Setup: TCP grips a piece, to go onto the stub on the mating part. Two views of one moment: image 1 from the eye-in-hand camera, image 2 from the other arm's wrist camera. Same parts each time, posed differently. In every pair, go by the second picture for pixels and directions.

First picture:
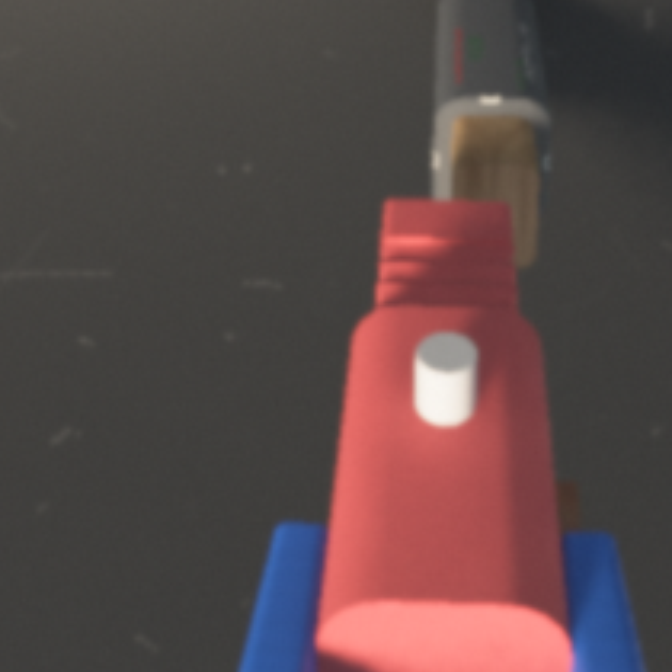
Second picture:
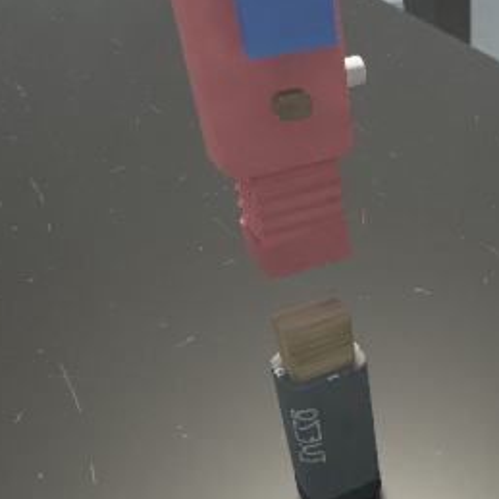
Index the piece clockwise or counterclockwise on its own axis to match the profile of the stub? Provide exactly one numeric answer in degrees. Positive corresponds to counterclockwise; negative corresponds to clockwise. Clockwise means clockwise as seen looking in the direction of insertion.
0

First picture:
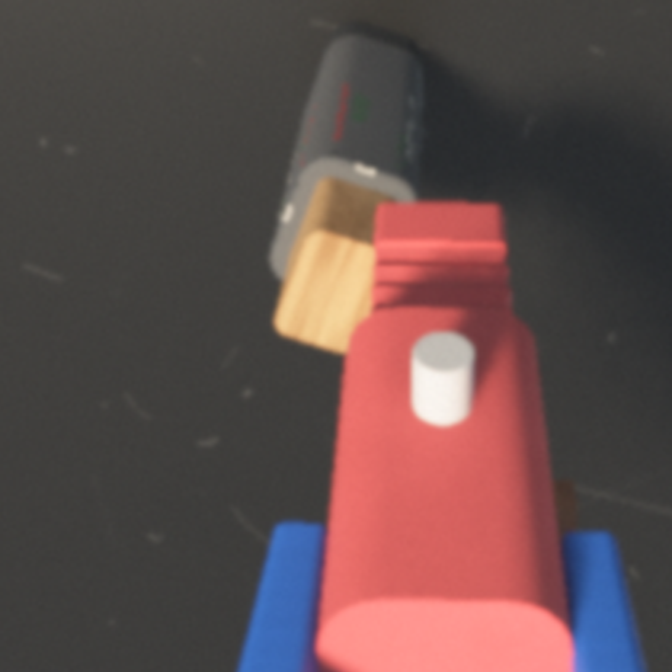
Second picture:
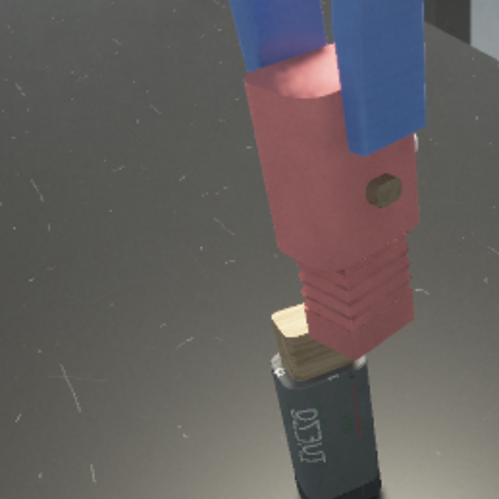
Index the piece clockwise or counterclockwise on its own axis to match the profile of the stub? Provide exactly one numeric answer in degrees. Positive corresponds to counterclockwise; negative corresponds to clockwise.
-20

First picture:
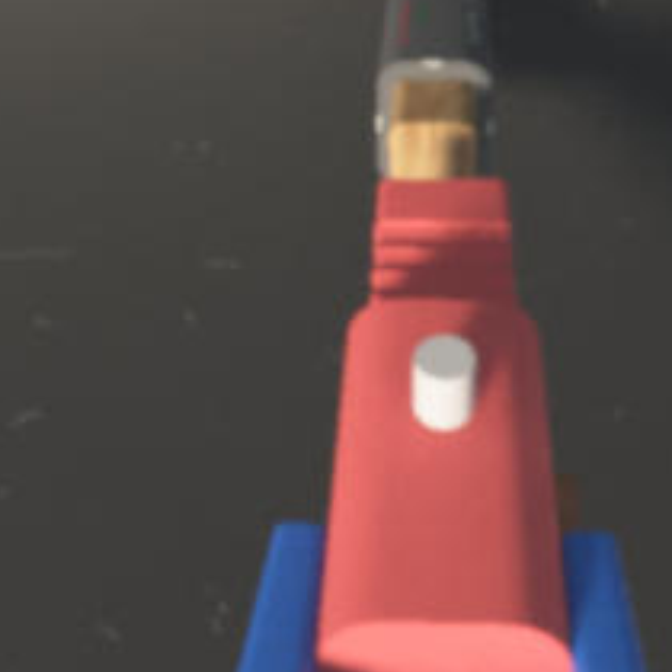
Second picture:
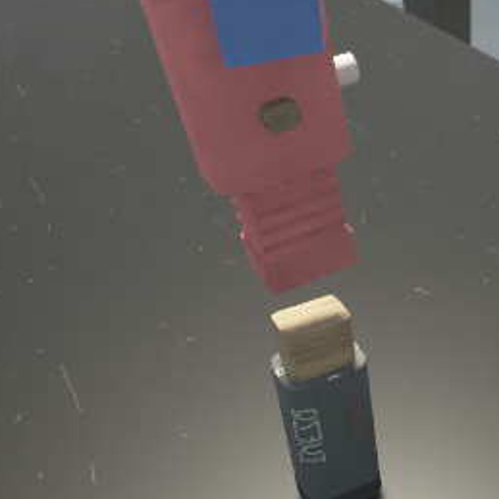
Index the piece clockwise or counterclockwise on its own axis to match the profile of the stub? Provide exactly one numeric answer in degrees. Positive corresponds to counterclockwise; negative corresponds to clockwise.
0

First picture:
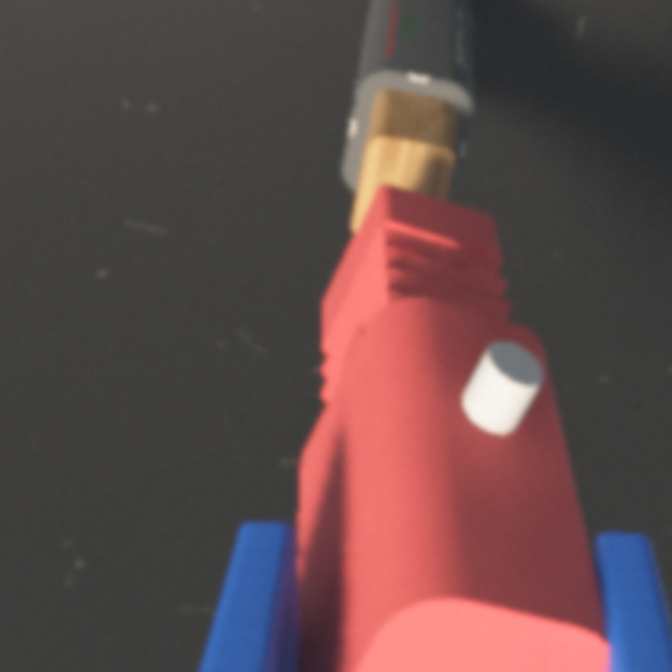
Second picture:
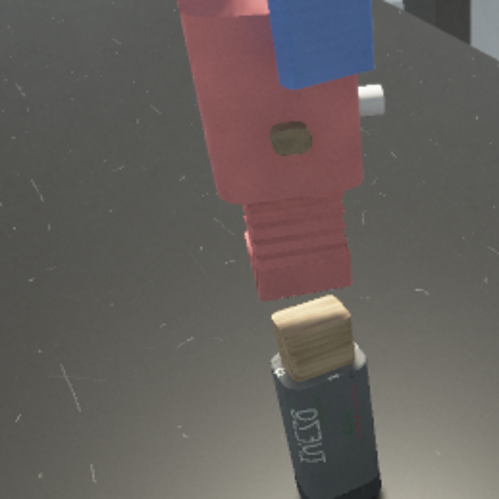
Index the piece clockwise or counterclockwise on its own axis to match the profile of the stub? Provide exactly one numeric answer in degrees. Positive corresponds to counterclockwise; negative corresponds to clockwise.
12

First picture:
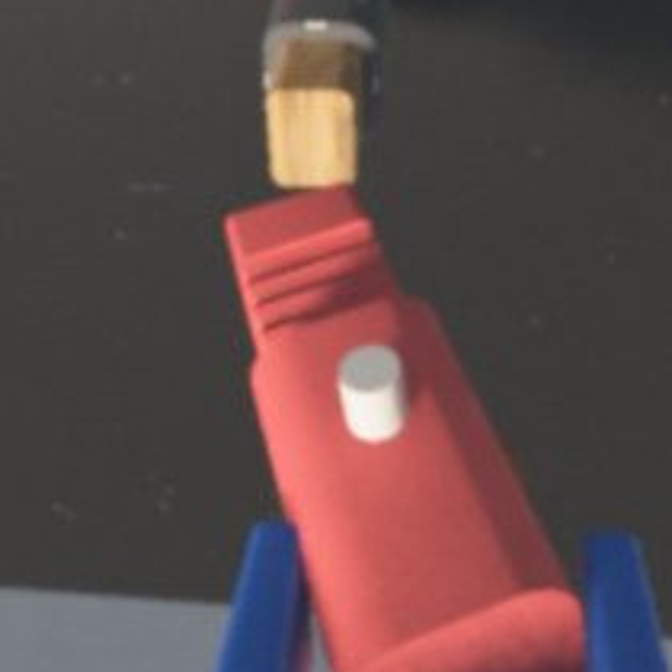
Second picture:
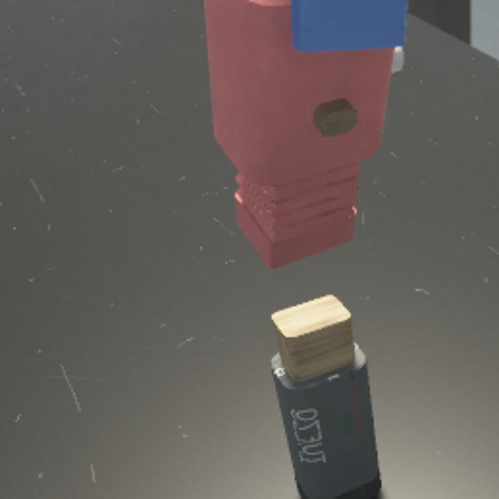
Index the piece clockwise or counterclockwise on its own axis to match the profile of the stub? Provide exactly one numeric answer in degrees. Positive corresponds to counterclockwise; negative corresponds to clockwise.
-7
